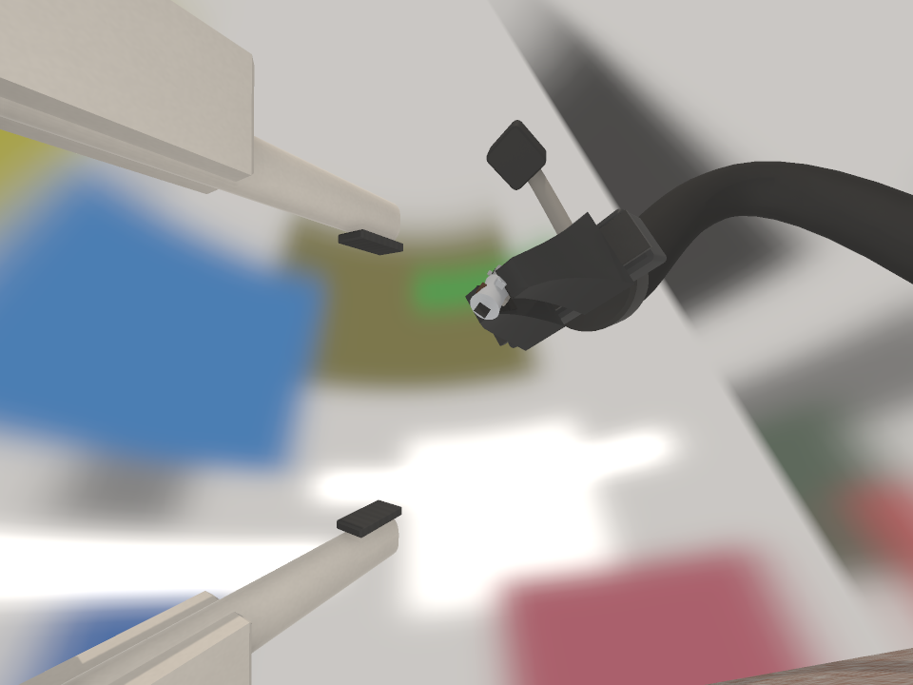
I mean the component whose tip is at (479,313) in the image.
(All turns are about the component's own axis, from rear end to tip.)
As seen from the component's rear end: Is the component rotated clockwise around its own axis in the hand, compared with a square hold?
Yes
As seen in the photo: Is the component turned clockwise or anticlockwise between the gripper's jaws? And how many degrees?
Anticlockwise, 15.3°
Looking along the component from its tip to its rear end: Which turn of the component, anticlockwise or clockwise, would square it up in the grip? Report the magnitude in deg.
Clockwise, 15.3°
